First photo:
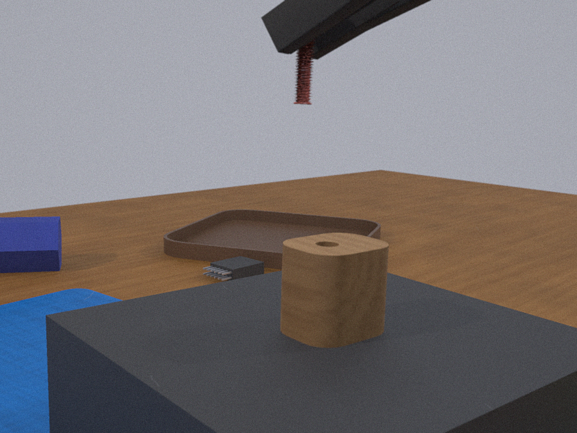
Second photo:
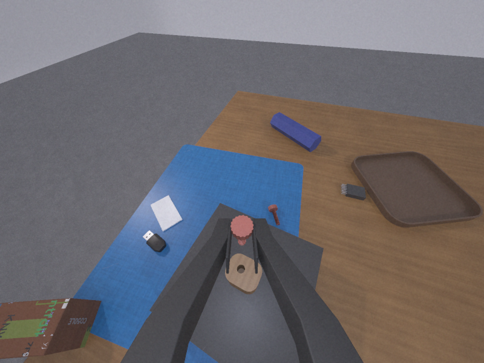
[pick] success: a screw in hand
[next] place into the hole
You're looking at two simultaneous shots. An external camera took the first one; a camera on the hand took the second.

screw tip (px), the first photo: [302, 104]
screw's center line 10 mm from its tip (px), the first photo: [304, 71]
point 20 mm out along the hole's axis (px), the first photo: [329, 181]
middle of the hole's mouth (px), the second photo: [240, 268]
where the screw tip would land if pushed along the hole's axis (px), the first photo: [298, 239]
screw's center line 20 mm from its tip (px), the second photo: [242, 231]
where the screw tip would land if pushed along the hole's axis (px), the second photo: [243, 256]
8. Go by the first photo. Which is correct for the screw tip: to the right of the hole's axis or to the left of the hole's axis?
left
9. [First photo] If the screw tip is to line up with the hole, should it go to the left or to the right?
right
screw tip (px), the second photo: [242, 241]
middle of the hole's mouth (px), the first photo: [327, 244]
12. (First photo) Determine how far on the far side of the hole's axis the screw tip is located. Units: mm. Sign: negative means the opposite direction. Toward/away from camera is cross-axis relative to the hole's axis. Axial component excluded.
+5.7
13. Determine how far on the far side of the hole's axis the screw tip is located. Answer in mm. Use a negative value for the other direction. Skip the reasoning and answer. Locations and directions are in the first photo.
+5.7
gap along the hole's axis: 43.2 mm
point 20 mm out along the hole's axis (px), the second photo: [240, 264]
